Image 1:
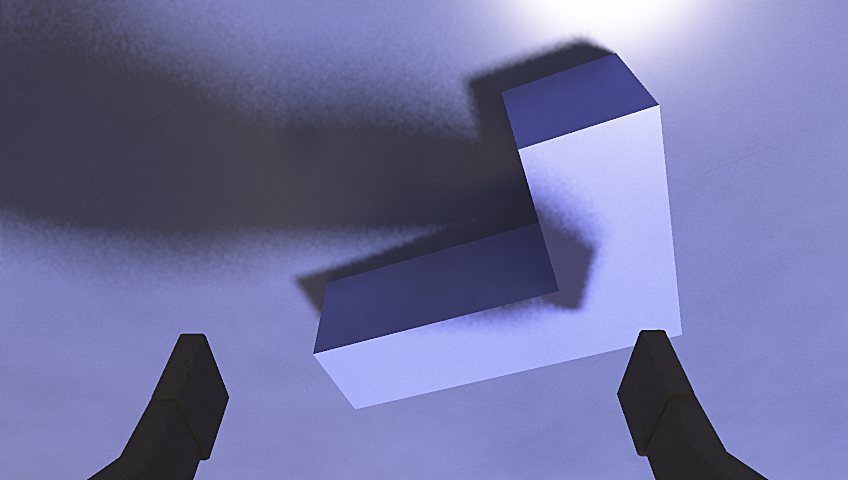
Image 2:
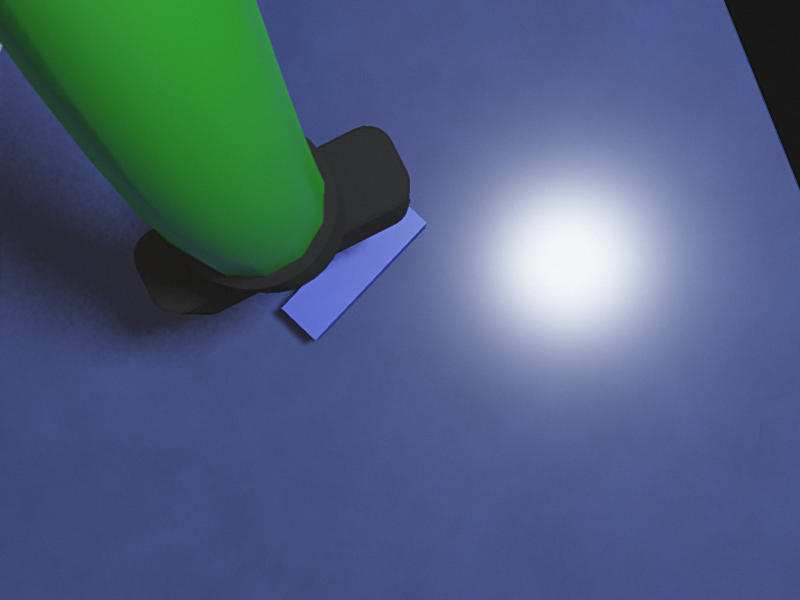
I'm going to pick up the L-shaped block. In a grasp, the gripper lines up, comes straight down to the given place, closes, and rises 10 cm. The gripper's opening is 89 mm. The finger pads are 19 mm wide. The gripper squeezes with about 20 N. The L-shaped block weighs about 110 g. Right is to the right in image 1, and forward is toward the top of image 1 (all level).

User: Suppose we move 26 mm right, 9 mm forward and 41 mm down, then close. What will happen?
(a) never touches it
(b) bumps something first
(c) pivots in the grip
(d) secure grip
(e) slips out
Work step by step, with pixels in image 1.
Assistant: Open fingertips: (351, 219) and (683, 217)
Their height above the table: 12 mm
Way in: clear.
The fingers overlap it by 17 mm from their tips.
Width at the pads: 37 mm
Once gripped, the pads press on it head-on.
Weight: about 110 g
Center of mass: (515, 271), 26 mm horizontally from the middle of where it's gripped
The pads can hold that.
Answer: d
